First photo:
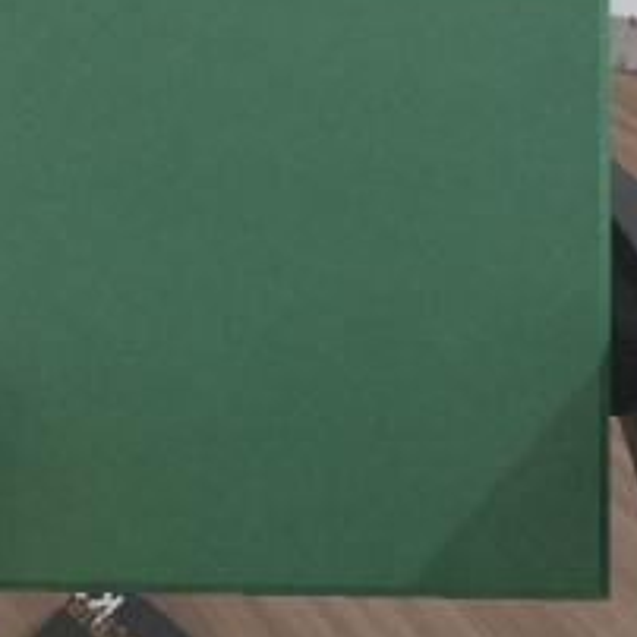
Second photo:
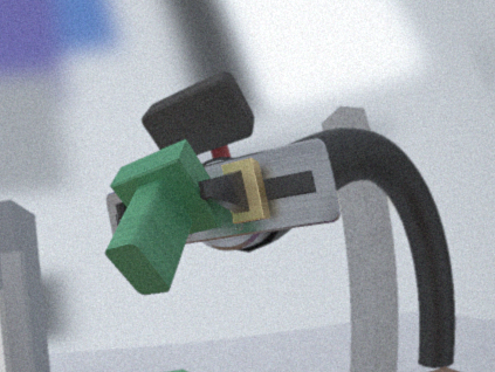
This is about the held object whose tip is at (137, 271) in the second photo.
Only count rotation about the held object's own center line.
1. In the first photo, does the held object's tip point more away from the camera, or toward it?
Away

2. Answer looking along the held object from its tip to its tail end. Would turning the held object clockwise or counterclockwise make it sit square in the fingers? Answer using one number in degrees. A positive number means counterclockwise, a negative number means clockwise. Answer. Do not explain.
-4
